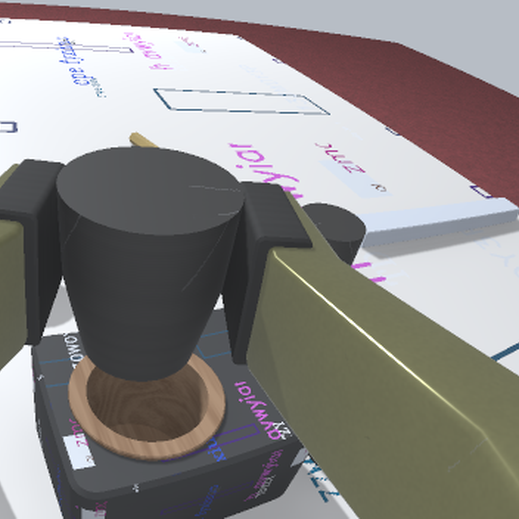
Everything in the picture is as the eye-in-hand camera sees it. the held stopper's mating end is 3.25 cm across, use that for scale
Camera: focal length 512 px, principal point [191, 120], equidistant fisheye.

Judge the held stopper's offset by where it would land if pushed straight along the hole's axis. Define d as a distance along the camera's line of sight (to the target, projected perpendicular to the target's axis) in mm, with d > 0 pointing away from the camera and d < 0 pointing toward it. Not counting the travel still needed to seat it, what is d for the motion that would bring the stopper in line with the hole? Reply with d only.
7.7
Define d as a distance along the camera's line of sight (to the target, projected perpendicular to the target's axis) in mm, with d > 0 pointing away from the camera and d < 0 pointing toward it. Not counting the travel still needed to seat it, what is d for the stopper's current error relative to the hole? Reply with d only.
-7.7
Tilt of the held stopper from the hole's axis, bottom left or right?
Right
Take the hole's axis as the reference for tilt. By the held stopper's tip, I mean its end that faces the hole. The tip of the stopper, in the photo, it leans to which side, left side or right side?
right
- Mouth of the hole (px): [147, 392]
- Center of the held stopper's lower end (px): [138, 340]
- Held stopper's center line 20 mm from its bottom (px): [143, 270]
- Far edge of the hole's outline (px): [154, 349]
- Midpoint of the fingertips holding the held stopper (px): [146, 231]
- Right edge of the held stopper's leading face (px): [193, 347]
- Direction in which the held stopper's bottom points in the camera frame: [-0.11, 0.94, 0.34]
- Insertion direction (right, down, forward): [-0.16, 0.92, 0.35]
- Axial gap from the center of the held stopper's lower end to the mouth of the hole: 0.0278 m
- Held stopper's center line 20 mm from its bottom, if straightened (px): [148, 272]
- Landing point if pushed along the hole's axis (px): [127, 411]
